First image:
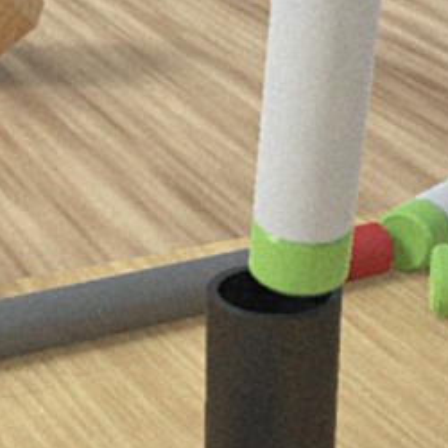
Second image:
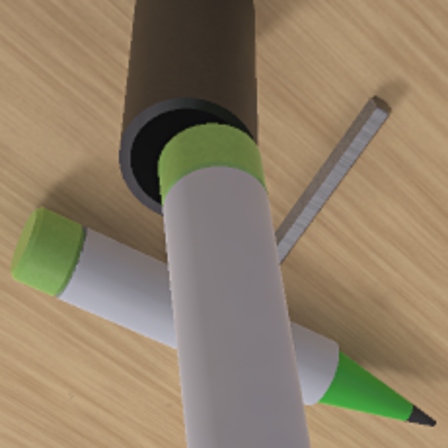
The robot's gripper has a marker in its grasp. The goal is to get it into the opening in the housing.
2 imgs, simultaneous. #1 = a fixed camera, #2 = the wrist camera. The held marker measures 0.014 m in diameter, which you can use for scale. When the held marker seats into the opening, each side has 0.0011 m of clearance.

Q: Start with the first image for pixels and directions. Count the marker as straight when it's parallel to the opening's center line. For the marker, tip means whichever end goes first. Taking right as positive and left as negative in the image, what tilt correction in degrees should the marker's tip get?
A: 3.3°
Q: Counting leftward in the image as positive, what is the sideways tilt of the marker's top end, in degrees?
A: -3.3°
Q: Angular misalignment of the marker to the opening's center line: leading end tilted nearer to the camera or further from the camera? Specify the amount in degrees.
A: further, 9.0°
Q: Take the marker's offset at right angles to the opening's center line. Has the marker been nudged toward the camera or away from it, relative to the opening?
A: Away from it
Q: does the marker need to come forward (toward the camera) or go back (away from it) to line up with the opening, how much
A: forward, 0.8 mm
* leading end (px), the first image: (298, 272)
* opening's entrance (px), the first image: (274, 290)
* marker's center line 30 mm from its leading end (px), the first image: (318, 80)
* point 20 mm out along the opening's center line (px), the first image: (278, 156)
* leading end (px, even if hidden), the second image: (209, 161)
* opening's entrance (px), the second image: (189, 162)
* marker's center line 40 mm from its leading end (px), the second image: (241, 390)
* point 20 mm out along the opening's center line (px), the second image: (185, 250)
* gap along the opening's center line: 2.5 mm
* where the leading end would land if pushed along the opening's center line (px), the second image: (210, 151)
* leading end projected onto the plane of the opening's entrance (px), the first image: (297, 288)
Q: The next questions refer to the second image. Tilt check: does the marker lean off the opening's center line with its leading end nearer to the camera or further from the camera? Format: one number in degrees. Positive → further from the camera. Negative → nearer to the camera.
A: -7.4
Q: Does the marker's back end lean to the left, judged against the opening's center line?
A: no
